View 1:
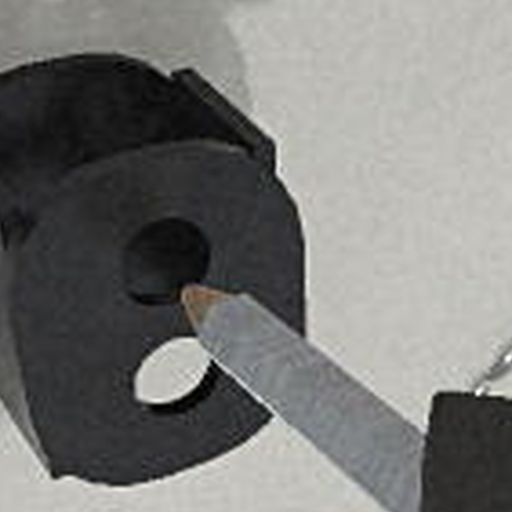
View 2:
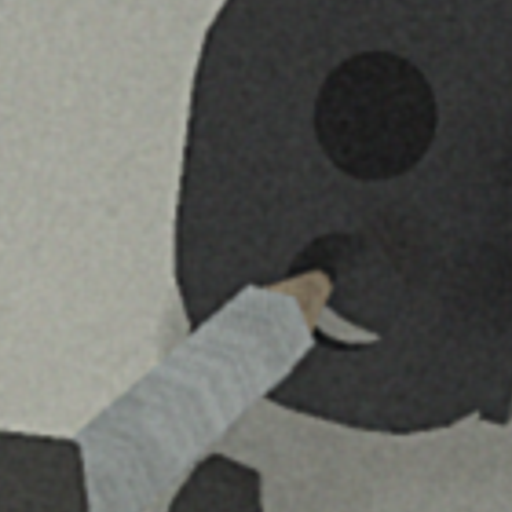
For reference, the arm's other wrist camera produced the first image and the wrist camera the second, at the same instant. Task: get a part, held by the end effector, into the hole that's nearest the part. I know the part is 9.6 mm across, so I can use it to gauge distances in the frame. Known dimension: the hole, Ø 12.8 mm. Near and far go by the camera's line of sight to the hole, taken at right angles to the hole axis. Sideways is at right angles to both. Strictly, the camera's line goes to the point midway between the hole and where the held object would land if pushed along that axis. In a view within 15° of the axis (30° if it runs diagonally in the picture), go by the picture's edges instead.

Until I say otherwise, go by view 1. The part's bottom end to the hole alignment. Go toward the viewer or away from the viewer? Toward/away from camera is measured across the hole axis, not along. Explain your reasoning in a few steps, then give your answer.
View 1: leading end at (178, 284), hole at (165, 263)
View 2: leading end at (332, 271), hole at (341, 293)
Let g be the gap along the axis, d the offset away from view 1's camera, and s the offset to the right in view 1
s ≈ -0.6 mm
In view 1 it looks 3.1 mm out along the axis: 0.61 g + 0.79 d = 3.1
In view 2 it looks -2.4 mm across the axis (down is positive): -0.96 d - 0.29 s = -2.4
Solving: g = 1.6 mm, d = 2.7 mm
Answer: Toward

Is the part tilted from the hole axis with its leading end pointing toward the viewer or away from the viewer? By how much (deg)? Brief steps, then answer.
If it were straight, the part would be seen about 39° from end-on
It's seen about 32° from end-on
Its tail end leans 39 - 32 = 7° toward the viewer, so its leading end points away from the viewer
Answer: 7° away
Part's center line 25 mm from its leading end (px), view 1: (270, 361)
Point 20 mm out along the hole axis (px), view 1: (236, 342)
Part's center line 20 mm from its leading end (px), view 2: (246, 349)
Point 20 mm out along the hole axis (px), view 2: (263, 346)
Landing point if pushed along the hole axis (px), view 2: (338, 267)
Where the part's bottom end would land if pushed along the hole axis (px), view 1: (173, 278)

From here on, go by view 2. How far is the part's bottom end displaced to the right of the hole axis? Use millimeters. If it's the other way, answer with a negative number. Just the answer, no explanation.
-0.6

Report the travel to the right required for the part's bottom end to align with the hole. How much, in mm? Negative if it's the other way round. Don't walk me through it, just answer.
0.6
